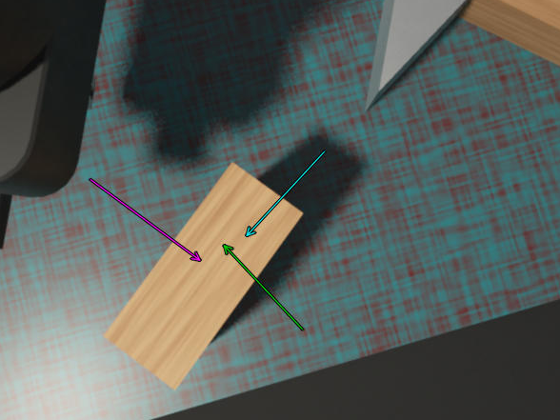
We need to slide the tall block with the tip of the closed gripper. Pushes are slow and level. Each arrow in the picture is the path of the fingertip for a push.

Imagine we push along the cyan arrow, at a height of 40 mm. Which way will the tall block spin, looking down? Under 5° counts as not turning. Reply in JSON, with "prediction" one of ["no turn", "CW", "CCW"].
{"prediction": "no turn"}
